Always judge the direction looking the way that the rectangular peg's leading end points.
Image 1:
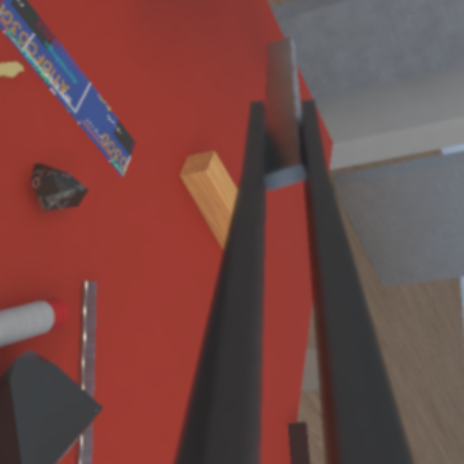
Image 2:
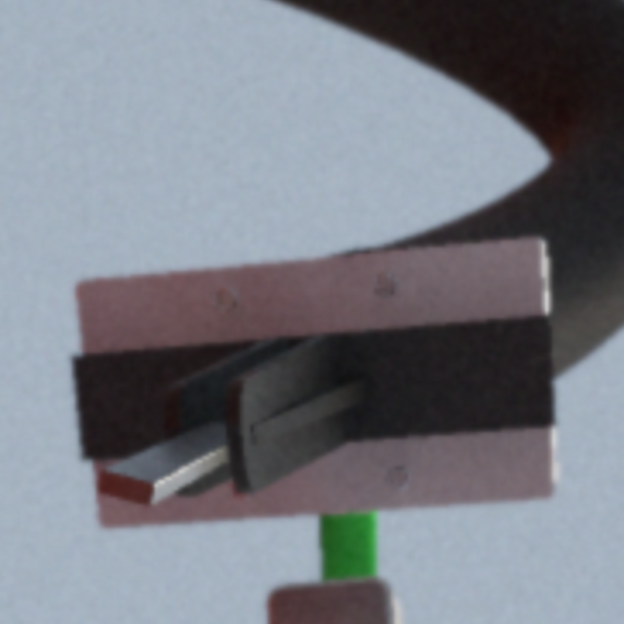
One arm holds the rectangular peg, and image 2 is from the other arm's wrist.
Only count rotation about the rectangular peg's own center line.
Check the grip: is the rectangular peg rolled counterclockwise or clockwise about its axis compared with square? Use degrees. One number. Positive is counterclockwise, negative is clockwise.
18
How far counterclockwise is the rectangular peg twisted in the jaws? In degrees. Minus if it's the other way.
18
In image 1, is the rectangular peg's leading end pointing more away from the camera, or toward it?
away
